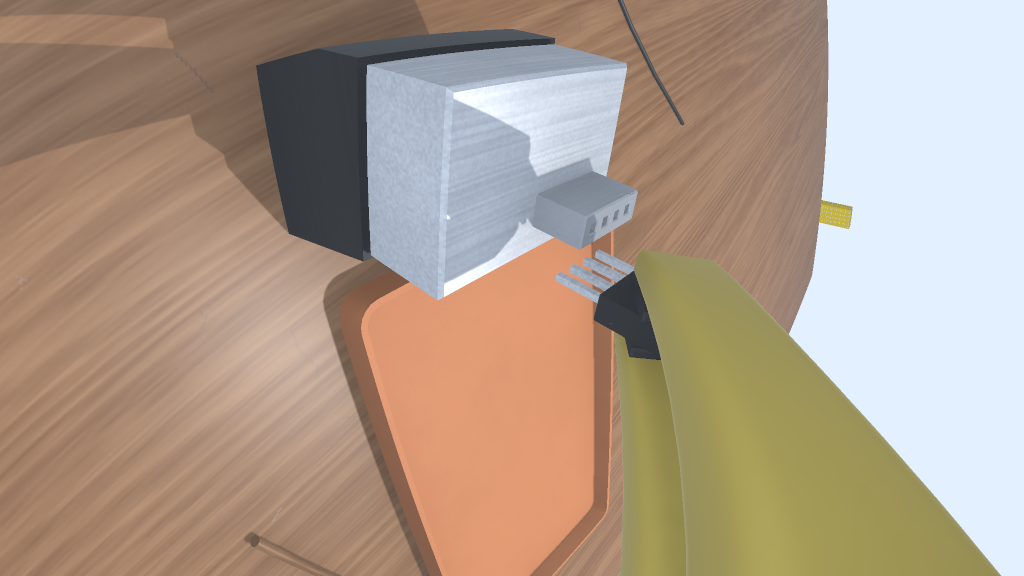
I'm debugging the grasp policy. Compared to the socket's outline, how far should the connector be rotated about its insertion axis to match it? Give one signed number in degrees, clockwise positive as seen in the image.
-2°

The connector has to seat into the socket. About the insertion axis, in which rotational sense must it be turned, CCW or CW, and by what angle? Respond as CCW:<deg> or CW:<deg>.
CCW:2

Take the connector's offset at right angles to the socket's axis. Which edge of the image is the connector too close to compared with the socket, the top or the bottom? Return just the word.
bottom

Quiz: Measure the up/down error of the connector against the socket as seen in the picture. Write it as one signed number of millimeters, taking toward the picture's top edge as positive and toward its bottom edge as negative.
-12.4 mm

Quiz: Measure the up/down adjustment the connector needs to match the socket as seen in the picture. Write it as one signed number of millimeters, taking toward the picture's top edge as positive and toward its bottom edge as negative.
+12.4 mm

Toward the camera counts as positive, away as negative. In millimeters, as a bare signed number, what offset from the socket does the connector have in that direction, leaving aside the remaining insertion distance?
8.3

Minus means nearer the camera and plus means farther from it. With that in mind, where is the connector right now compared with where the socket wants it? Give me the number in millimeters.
-8.3 mm
